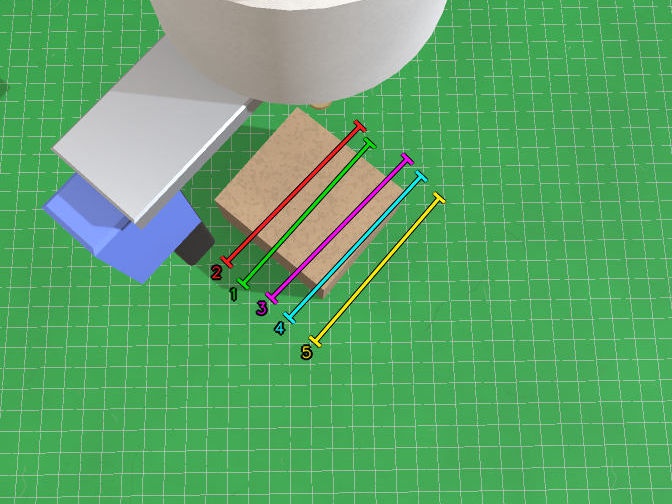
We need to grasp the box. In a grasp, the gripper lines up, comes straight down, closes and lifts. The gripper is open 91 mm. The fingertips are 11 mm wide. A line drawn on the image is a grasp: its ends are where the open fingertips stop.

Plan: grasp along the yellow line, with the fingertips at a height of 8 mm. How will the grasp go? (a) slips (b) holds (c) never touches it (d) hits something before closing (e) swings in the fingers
c
